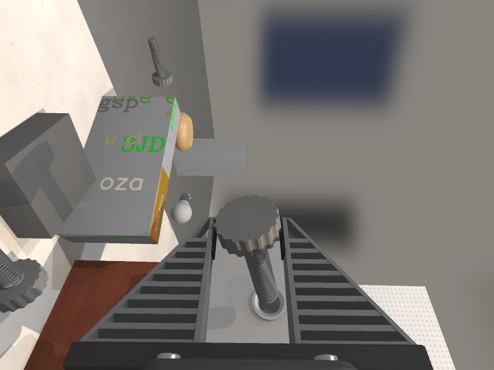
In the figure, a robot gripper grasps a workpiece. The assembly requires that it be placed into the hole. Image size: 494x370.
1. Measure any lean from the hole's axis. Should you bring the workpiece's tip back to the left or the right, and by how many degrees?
The left, 13°

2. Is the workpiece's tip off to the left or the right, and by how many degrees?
The right, 13°

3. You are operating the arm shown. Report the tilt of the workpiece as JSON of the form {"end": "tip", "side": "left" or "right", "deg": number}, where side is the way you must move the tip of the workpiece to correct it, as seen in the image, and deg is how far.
{"end": "tip", "side": "left", "deg": 13}

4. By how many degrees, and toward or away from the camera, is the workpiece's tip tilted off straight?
8 degrees, toward the camera.

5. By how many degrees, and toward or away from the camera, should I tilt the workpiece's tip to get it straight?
8 degrees, away from the camera.

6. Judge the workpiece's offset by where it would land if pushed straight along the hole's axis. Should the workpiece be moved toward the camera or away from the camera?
away from the camera

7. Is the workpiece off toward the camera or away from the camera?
toward the camera

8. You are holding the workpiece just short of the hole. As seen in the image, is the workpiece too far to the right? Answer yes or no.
No
